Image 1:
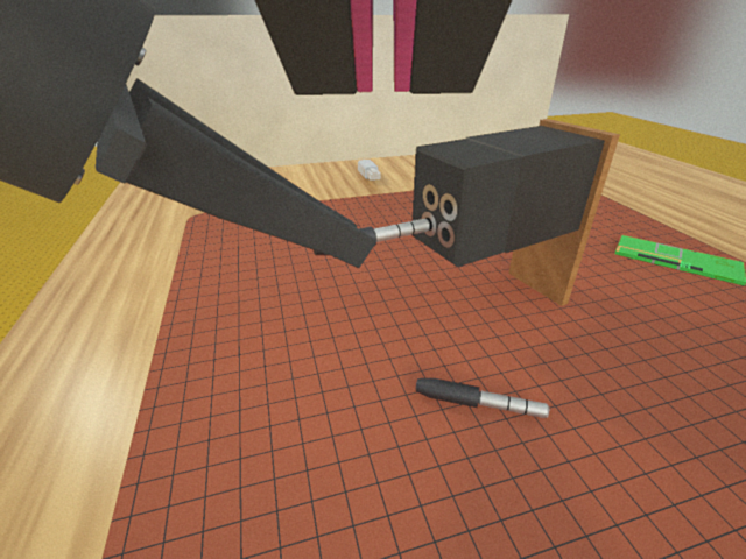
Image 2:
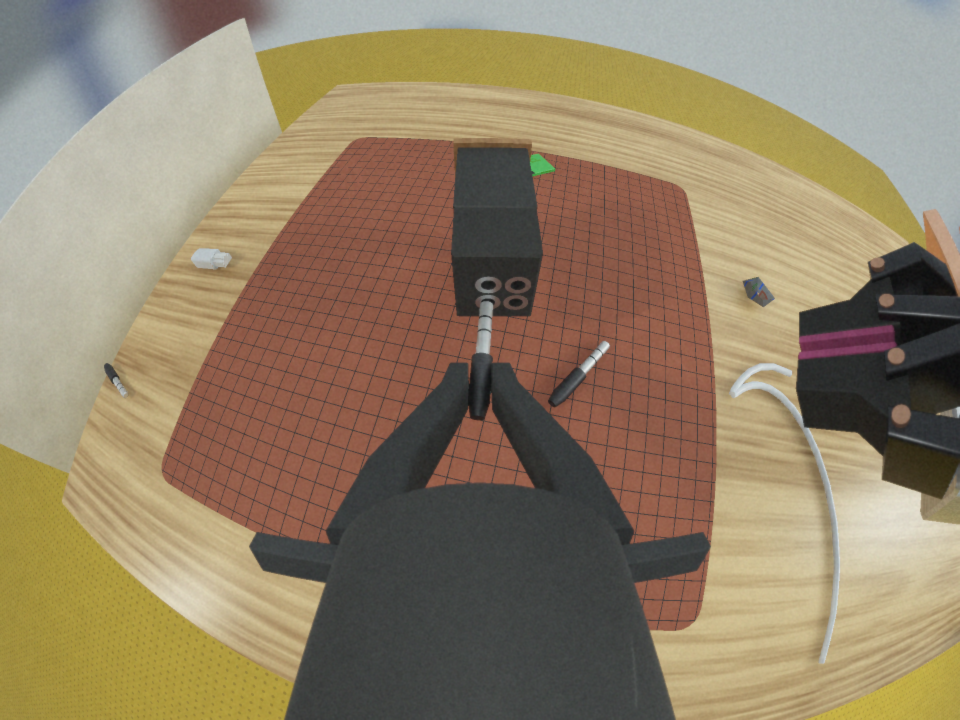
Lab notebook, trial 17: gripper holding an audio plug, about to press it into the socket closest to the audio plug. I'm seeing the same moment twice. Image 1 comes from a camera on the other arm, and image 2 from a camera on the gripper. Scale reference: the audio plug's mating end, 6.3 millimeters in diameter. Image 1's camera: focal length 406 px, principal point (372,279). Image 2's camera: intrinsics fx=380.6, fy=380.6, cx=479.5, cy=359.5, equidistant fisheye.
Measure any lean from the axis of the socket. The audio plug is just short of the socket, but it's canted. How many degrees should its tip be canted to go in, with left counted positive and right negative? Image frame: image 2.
+4.2°
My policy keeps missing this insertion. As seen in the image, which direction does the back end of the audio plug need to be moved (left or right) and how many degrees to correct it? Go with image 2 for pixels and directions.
Right, 4.2 degrees
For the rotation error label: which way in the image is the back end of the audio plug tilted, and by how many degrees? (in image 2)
Left, 4.2°
